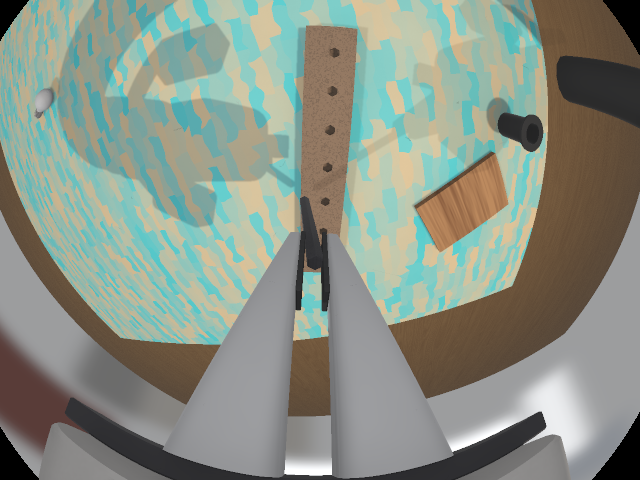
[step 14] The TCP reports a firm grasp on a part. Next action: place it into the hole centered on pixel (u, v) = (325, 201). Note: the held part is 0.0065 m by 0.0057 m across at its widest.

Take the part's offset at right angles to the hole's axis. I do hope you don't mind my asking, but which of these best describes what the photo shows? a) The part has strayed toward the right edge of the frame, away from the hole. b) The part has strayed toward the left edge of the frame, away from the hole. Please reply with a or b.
b
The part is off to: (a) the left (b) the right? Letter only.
a
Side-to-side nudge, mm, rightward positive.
14.6 mm
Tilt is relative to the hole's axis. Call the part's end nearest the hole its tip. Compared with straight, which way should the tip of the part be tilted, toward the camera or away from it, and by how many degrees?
Toward the camera, 9.5°
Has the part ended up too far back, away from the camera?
No
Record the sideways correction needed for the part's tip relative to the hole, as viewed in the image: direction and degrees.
Right, 5.5°
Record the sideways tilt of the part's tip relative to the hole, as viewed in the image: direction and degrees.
Left, 5.5°
